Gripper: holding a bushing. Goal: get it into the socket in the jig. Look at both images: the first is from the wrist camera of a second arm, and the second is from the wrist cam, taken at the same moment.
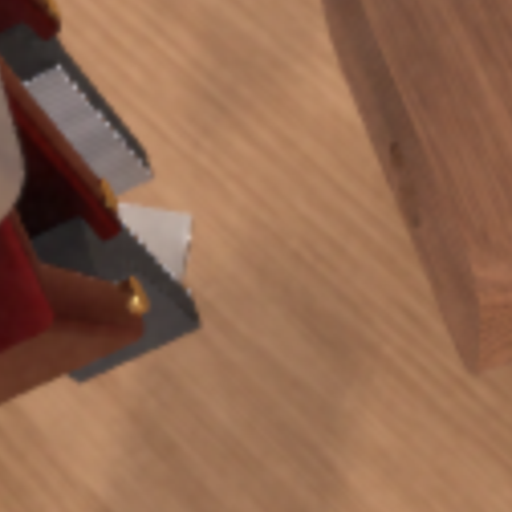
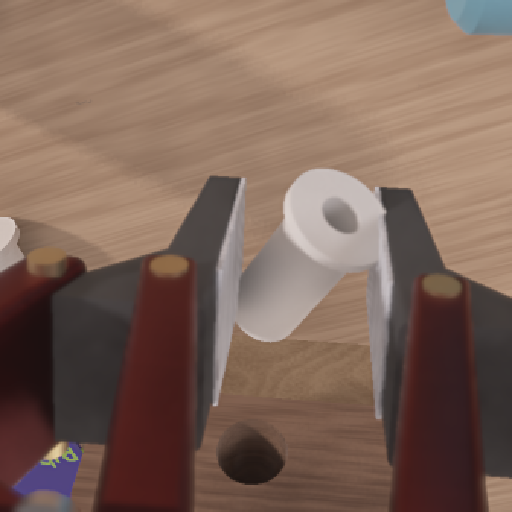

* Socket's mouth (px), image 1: [405, 185]
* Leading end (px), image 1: [186, 257]
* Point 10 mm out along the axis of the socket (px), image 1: [340, 204]
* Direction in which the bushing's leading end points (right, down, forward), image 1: [0.98, 0.16, 0.09]
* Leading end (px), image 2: [263, 306]
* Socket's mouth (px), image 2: [252, 450]
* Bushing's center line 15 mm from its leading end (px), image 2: [302, 260]
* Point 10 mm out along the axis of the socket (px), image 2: [252, 415]
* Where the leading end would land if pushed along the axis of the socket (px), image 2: [259, 433]
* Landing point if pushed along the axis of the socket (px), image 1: [403, 193]

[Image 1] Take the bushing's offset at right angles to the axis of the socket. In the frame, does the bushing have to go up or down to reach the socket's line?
It has to go up in the frame.

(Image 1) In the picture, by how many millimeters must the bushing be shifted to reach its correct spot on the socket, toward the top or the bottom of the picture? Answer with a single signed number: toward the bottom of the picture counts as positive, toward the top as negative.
-1.1 mm

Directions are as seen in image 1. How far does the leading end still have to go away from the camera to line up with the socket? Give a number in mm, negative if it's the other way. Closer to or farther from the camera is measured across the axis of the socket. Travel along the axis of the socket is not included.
-3.6

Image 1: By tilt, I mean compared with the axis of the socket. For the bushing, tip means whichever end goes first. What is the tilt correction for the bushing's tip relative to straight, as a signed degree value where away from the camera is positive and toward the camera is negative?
+5°

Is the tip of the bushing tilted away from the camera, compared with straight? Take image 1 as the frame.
No

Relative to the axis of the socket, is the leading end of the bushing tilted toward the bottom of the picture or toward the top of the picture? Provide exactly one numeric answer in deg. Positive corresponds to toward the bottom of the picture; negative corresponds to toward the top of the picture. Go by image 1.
26

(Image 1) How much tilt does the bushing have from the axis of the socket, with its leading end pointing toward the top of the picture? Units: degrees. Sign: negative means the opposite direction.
-26
